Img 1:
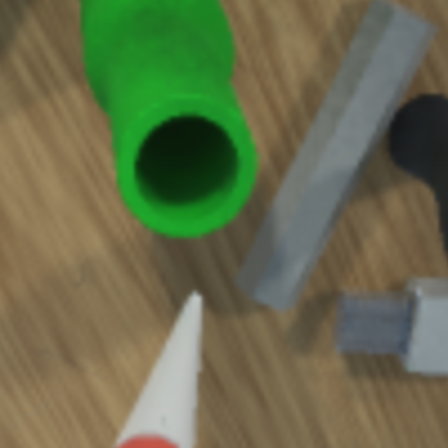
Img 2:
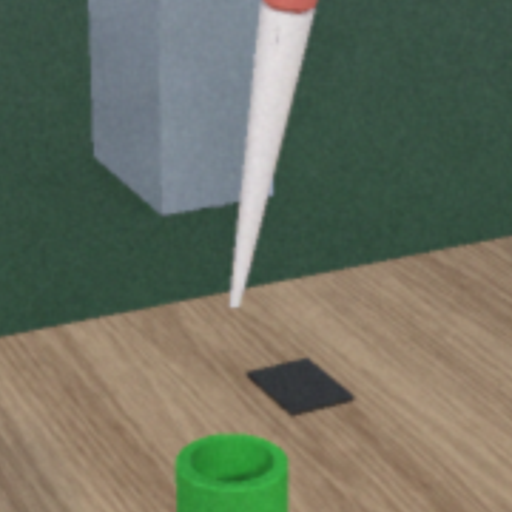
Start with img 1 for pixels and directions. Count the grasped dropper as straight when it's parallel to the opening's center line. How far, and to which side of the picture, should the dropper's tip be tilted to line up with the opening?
8.7° to the left
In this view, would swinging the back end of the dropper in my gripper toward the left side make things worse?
Yes
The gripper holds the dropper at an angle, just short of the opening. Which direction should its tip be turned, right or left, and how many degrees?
Left, 8.7 degrees
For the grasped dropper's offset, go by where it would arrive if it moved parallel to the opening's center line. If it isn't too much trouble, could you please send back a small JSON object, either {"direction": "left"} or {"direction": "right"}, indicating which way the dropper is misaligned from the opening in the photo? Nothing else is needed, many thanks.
{"direction": "left"}
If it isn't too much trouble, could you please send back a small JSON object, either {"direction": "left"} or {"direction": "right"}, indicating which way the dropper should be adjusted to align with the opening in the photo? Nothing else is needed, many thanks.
{"direction": "right"}
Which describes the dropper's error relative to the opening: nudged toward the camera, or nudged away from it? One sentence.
It's nudged away from the camera.
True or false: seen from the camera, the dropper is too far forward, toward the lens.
False
